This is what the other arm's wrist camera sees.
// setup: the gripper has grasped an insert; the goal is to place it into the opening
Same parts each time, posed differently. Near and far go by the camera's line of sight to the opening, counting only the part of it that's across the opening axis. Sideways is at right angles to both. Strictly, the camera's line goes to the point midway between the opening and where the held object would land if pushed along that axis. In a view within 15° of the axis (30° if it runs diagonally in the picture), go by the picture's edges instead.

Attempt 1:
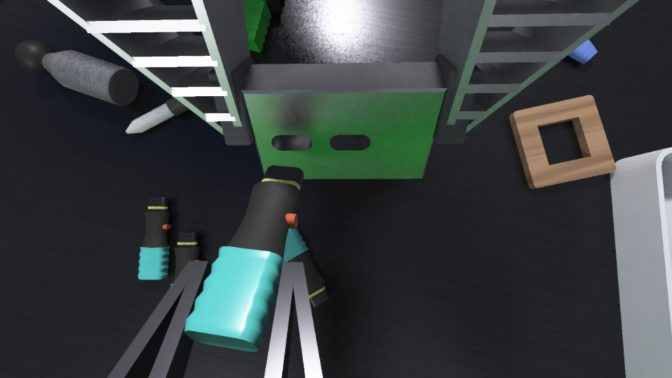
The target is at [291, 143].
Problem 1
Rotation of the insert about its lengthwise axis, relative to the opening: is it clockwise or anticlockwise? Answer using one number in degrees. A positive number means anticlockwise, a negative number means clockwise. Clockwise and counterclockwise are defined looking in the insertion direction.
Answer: 0.7
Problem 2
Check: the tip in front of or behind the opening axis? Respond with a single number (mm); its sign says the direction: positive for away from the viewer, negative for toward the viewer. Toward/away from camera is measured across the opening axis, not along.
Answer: 2.2
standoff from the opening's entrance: 10.8 mm

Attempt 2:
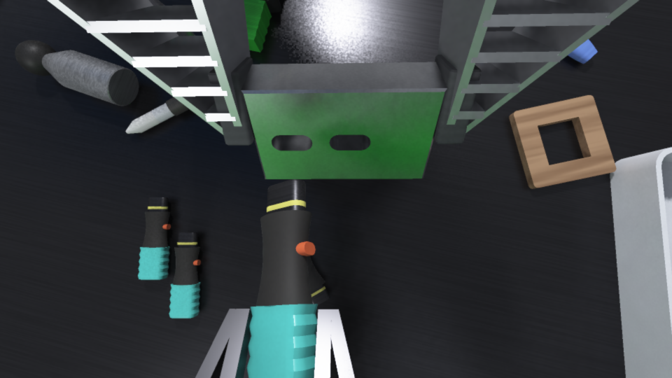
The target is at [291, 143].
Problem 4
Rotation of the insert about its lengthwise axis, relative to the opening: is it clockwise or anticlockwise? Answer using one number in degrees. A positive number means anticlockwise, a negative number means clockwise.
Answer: 31.1
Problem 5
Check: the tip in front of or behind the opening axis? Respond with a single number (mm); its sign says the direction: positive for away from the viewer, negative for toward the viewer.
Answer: -3.4
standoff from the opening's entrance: 21.2 mm

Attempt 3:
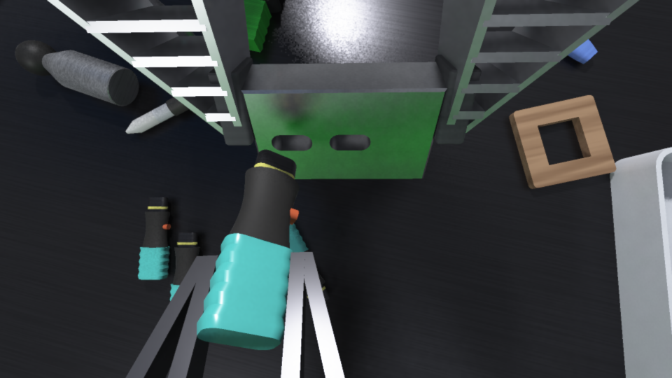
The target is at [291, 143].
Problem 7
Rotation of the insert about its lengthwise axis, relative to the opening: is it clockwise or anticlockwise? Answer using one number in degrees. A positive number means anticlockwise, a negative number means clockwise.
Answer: -31.0
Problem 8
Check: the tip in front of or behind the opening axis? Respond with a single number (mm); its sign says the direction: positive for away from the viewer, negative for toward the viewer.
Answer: -2.6
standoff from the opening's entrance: 11.6 mm

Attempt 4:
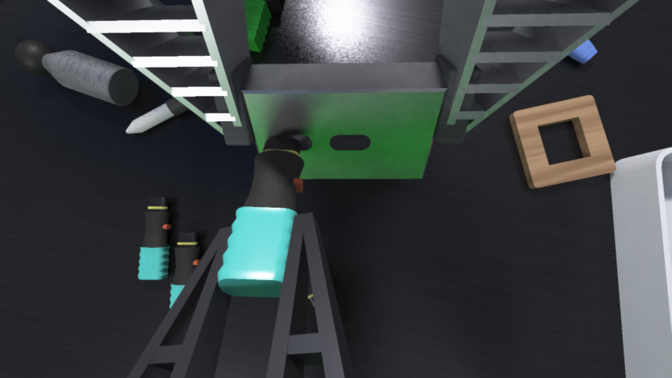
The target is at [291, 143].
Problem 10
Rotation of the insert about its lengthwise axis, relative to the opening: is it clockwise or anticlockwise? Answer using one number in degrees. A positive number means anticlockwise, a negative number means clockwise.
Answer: -3.6
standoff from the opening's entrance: 0.5 mm

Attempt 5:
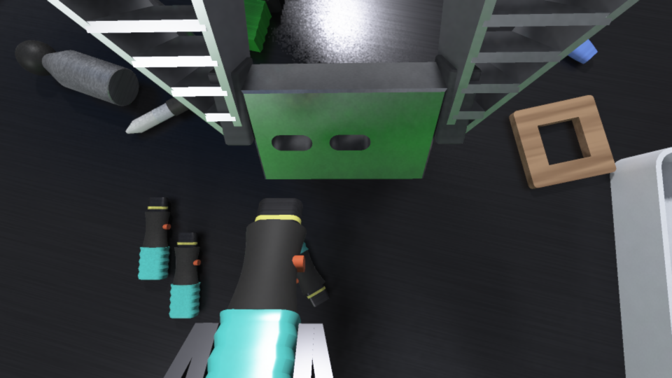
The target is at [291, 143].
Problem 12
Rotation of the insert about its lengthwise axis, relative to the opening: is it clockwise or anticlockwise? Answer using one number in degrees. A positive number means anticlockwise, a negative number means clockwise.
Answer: 0.0
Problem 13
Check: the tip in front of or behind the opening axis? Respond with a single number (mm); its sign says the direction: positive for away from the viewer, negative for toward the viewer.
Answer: 0.0
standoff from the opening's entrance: 24.7 mm

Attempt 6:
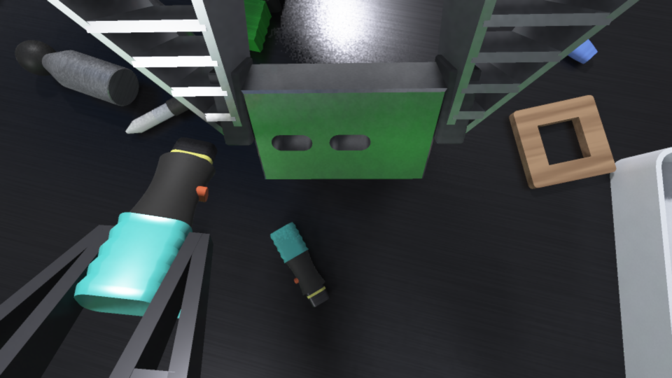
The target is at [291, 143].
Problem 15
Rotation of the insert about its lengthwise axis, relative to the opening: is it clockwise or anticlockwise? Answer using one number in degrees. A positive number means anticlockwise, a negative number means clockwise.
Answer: -16.2
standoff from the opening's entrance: 6.0 mm

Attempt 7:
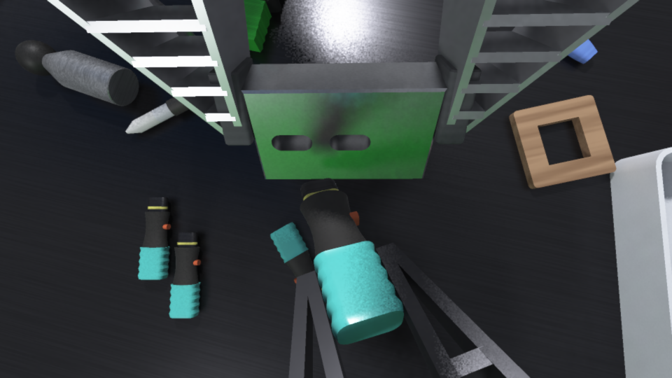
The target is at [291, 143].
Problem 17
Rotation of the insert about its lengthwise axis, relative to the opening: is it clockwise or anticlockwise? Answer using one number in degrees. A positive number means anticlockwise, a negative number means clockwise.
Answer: 0.2
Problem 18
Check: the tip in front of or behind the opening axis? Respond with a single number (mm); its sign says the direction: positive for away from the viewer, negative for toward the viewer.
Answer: 7.8
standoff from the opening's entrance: 9.6 mm

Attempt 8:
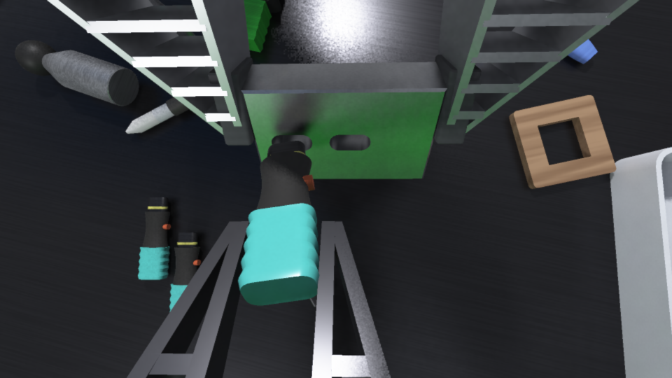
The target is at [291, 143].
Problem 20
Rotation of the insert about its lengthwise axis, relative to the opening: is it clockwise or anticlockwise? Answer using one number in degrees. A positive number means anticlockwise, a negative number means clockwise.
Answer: 5.0
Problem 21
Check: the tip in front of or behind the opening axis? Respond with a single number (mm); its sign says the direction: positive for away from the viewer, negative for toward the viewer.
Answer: -1.1
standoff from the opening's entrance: 4.2 mm
